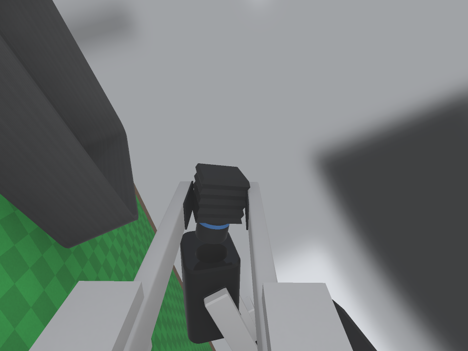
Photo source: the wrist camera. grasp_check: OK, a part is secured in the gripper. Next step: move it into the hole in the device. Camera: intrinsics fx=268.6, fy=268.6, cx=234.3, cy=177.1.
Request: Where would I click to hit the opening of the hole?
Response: [211, 252]
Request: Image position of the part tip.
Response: [210, 235]
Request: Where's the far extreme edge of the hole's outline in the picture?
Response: [211, 242]
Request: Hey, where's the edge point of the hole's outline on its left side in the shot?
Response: [195, 253]
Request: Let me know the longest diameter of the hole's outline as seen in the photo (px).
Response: 33 px
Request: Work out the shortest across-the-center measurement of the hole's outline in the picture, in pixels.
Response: 20 px
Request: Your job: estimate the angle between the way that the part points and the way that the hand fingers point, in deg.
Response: 93 degrees
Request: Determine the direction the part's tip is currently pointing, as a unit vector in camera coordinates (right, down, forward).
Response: [-0.18, 0.92, 0.34]
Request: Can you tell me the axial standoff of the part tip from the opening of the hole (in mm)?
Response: 13.4 mm
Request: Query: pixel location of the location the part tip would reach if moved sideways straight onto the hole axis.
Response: [211, 233]
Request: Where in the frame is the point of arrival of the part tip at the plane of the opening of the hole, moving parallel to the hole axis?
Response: [211, 254]
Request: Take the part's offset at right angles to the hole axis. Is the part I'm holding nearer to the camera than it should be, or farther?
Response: It's nearer than it should be.
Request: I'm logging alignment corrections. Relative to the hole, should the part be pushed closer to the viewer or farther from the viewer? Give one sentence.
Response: It should be pushed farther from the viewer.
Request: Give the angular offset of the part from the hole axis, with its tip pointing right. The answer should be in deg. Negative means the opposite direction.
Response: -10
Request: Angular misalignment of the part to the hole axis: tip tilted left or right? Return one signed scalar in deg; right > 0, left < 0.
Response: -10
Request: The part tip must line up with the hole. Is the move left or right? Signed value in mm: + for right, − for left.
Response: 0.3
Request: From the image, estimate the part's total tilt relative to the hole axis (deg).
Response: 10 degrees
